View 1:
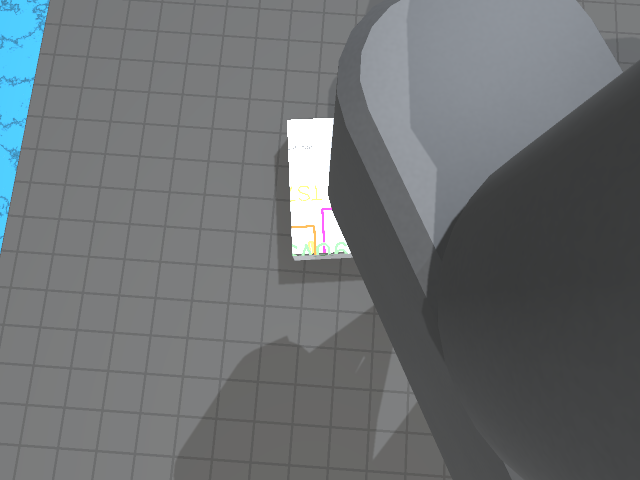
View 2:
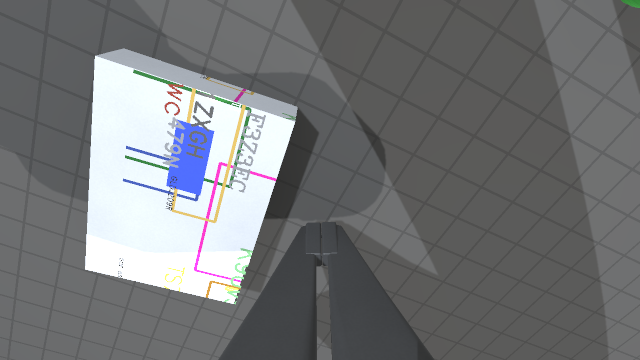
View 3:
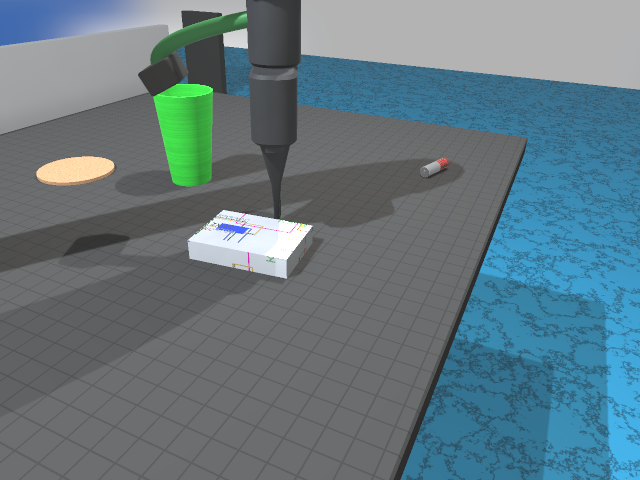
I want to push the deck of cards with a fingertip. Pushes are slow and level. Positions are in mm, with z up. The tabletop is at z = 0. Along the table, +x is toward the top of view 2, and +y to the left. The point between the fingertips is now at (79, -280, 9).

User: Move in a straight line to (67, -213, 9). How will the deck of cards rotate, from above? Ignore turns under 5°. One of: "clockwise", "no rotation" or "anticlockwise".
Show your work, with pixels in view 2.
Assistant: The push goes from (321, 227) to (181, 248).
In view 2, it goes mostly left.
The center of mass is at (186, 191).
The push's line passes below the center of mass.
Pushing left, below the center of mass, turns it clockwise.
Answer: clockwise
